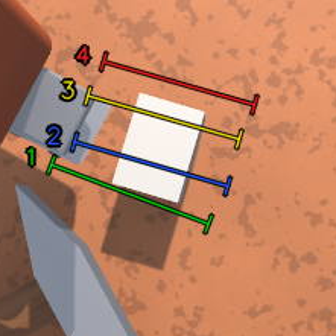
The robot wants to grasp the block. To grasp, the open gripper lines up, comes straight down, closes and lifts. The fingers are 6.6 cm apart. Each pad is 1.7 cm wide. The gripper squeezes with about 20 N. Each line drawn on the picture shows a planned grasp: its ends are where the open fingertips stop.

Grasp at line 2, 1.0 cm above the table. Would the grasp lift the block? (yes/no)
yes
